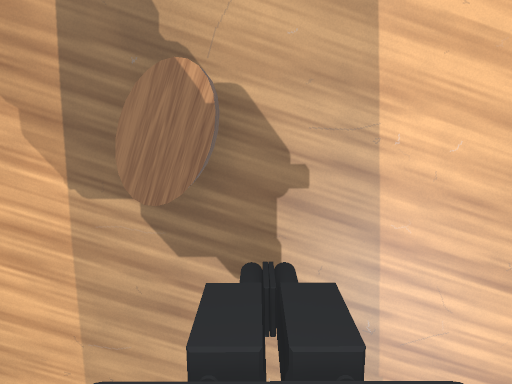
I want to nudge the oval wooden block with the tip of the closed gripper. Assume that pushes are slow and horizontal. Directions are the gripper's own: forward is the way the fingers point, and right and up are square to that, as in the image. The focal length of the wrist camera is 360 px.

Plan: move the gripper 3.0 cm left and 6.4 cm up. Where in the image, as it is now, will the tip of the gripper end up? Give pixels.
(198, 143)

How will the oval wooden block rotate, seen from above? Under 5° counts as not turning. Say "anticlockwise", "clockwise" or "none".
anticlockwise

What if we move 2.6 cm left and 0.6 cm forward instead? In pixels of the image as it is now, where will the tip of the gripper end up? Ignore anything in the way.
(214, 277)

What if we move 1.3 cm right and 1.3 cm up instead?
(297, 256)

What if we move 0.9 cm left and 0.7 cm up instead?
(248, 269)

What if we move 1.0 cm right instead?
(289, 282)
